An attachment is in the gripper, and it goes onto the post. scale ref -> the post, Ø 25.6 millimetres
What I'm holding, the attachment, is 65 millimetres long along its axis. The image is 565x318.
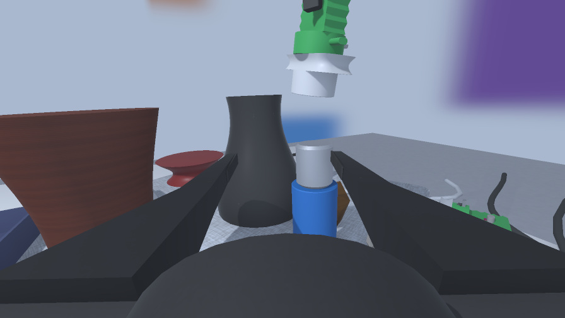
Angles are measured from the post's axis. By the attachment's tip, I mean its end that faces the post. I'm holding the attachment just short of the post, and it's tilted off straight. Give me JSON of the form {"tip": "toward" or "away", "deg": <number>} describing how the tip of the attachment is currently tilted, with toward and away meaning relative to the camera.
{"tip": "away", "deg": 5}
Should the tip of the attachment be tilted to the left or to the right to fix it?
The tip should be tilted to the right.
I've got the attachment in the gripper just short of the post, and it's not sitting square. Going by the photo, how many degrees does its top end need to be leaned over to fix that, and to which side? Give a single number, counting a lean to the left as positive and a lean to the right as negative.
8°
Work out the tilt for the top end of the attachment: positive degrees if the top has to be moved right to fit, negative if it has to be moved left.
-8°
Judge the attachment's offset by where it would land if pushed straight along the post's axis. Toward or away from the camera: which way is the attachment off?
Away from the camera
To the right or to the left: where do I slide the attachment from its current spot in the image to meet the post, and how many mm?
To the right, 1 mm
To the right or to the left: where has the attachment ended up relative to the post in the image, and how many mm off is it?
To the left, 1 mm
